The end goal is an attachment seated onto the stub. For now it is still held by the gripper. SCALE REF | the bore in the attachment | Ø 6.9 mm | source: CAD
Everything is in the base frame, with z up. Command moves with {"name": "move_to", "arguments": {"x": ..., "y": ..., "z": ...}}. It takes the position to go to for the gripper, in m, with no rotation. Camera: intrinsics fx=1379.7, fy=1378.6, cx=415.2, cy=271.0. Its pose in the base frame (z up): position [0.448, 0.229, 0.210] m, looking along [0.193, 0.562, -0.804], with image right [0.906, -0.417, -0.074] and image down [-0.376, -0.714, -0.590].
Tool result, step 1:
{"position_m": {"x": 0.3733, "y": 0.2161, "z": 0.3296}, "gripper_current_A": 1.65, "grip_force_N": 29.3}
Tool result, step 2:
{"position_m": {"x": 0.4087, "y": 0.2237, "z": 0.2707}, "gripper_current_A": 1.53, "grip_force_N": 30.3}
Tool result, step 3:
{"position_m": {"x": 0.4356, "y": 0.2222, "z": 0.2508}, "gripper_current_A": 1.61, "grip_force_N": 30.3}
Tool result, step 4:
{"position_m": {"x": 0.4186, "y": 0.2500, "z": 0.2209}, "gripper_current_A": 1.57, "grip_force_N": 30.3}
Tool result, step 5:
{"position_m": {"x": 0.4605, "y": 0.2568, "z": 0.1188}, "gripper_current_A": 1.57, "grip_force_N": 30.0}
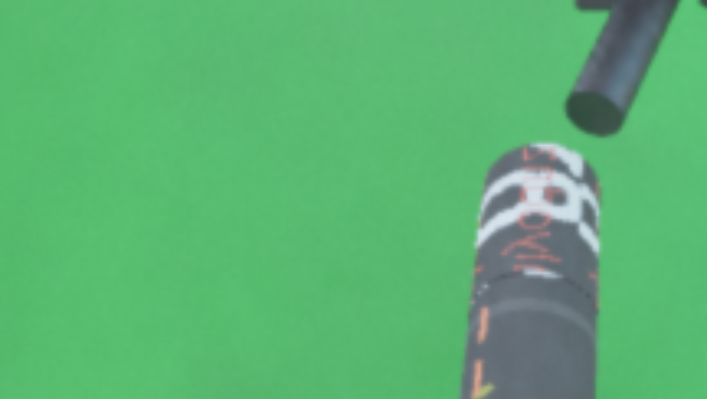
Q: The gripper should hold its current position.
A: {"name": "move_to", "arguments": {"x": 0.4605, "y": 0.2568, "z": 0.1188}}
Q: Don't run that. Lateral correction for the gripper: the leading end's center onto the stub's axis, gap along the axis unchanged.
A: {"name": "move_to", "arguments": {"x": 0.4609, "y": 0.2563, "z": 0.1160}}
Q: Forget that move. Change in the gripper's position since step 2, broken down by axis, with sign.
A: {"x": 0.0518, "y": 0.0331, "z": -0.1519}
